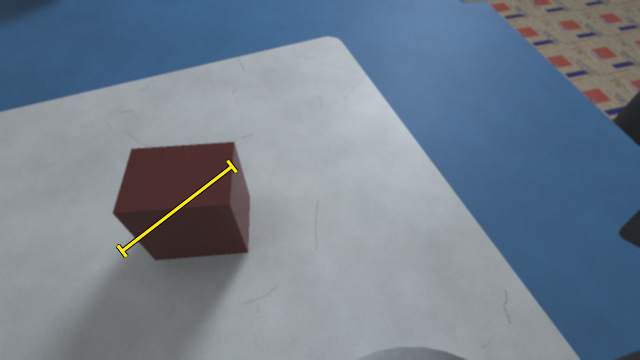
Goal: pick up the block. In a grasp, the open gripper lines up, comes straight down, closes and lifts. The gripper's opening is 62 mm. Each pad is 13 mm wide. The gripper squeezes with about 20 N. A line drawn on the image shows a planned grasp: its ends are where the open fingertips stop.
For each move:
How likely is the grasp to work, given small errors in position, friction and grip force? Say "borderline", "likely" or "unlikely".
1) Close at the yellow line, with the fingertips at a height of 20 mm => likely
